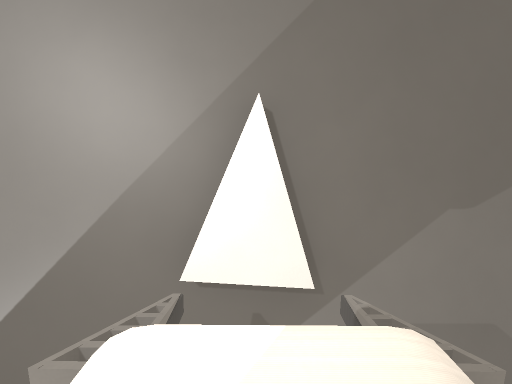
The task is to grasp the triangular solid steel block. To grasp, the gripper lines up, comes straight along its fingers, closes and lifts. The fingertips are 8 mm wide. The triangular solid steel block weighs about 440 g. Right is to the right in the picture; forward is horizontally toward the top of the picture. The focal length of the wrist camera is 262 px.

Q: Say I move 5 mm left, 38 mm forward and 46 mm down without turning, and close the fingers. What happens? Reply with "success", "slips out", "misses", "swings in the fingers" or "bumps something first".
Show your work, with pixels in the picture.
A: Open fingertips: (197, 210) and (303, 211)
Their height above the table: 6 mm
Way in: clear.
The fingers overlap it by 10 mm from their tips.
Width at the pads: 50 mm
Once gripped, the pads press on it about 20° from head-on.
Weight: about 440 g
Center of mass: (251, 217)
The pads can hold that.
Answer: success
